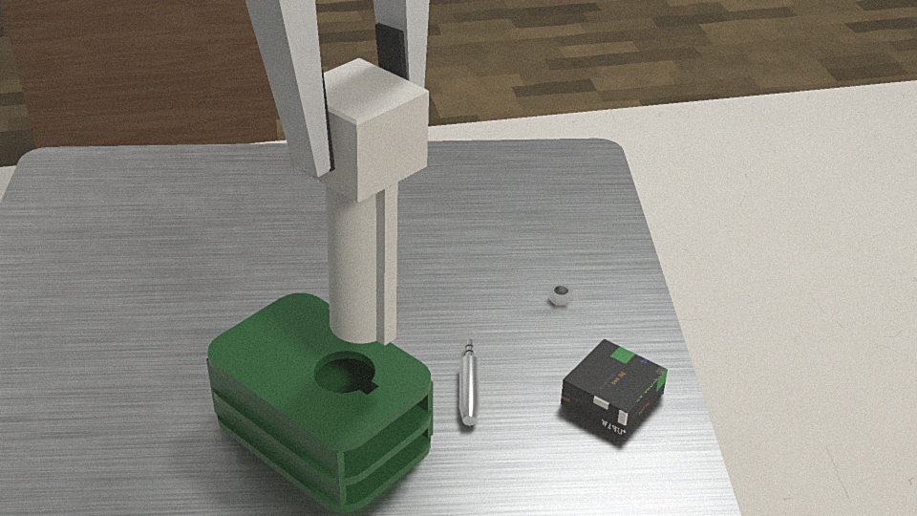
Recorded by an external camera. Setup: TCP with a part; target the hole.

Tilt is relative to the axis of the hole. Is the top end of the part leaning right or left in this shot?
Right.
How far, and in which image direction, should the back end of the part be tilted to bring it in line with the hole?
1.5° to the left
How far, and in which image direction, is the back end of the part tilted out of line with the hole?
1.5° to the right
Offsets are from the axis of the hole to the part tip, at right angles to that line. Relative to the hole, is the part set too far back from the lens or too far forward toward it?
Too far back from the lens, 3 mm.
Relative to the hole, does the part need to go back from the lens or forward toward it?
Forward toward the lens, 3 mm.
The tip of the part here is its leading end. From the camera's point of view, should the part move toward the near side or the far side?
Toward the near side.
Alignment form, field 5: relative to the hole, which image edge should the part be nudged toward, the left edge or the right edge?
Left edge
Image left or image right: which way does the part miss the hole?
Image right
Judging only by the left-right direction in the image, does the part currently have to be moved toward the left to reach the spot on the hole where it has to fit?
Yes
